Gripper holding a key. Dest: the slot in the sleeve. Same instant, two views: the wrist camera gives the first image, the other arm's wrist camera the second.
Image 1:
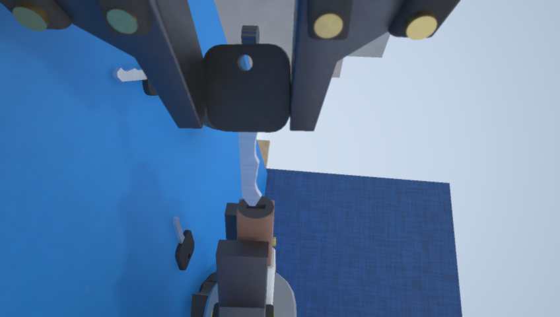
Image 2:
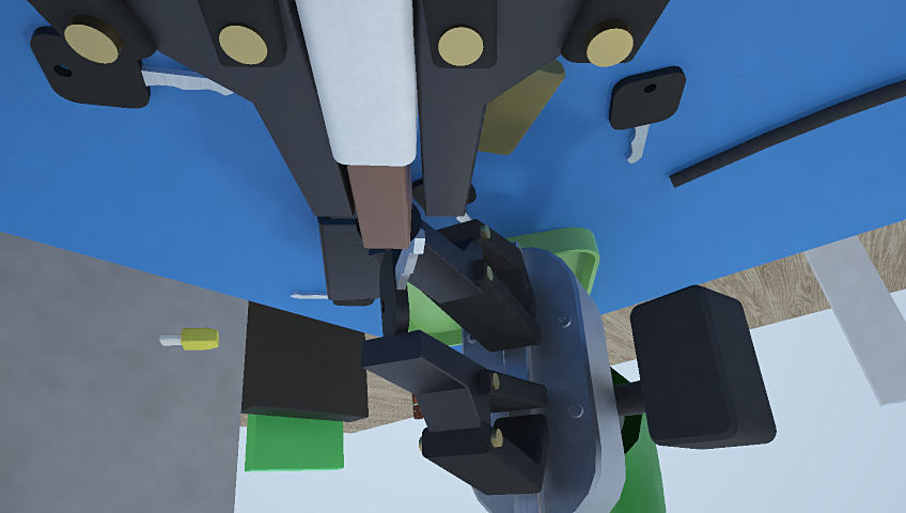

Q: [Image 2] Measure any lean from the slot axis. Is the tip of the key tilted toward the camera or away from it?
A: toward
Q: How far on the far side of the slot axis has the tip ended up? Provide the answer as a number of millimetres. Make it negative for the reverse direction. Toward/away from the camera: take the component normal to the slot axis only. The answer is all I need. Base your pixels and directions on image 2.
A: 0.1
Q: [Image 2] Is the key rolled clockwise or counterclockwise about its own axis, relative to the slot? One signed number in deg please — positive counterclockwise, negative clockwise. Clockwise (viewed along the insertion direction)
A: -8
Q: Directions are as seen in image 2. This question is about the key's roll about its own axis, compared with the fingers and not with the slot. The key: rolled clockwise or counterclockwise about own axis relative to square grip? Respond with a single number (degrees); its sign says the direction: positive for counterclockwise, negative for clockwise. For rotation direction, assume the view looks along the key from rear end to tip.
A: -7
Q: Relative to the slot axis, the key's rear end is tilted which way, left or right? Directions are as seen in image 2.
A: Left
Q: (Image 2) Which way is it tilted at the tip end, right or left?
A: right
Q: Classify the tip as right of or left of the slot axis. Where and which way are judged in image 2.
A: Right
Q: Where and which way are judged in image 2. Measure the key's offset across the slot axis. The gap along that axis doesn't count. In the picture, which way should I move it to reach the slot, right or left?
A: left
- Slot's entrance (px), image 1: (256, 206)
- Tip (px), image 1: (252, 204)
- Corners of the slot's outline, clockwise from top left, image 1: (246, 203), (265, 204), (265, 209), (246, 208)
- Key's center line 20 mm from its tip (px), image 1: (249, 142)
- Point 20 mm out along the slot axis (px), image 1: (257, 154)
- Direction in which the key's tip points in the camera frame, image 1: [0.01, 0.95, 0.32]
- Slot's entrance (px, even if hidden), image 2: (388, 221)
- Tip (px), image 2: (419, 234)
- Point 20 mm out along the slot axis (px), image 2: (394, 271)
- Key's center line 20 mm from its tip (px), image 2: (402, 274)
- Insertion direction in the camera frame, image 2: [0.05, -0.49, -0.87]
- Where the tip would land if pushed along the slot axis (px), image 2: (419, 218)
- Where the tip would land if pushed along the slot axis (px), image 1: (252, 217)
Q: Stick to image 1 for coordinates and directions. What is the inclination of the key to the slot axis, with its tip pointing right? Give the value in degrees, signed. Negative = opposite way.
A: 3
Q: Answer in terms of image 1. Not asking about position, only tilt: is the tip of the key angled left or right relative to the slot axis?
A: Right
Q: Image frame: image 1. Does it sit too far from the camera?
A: No.
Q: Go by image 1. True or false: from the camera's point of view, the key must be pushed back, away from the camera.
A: True
